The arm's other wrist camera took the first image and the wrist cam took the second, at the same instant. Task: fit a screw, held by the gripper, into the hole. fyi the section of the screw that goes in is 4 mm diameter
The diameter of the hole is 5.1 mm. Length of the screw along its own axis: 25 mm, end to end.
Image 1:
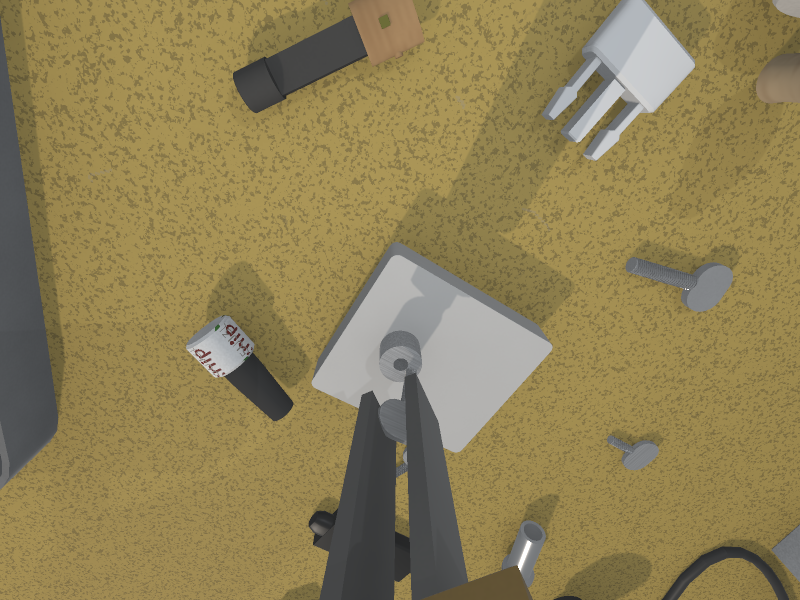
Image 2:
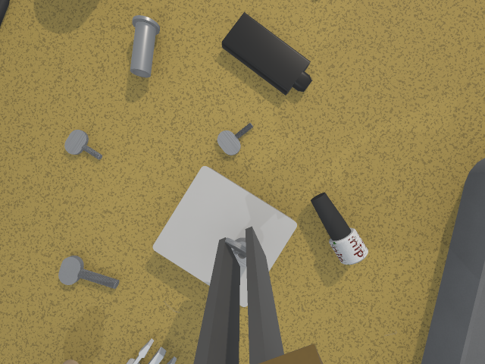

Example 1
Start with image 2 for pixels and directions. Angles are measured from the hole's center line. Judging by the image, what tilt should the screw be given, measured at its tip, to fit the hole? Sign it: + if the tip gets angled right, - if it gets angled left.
7.1°
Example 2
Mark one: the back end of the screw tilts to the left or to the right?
right
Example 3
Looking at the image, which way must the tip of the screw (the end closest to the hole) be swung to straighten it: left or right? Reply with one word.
right
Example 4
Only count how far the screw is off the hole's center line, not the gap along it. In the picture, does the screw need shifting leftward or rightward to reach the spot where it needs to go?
It needs shifting rightward.
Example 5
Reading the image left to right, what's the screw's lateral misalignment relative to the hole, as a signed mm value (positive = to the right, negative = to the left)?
-3.8 mm
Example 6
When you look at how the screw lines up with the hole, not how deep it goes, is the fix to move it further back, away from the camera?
Yes
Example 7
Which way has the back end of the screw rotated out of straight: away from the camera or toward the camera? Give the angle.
Toward the camera, 19.7°
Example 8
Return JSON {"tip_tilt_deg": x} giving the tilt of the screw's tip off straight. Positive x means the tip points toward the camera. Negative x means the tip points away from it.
{"tip_tilt_deg": -19.7}
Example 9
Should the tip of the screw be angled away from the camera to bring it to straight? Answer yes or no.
no
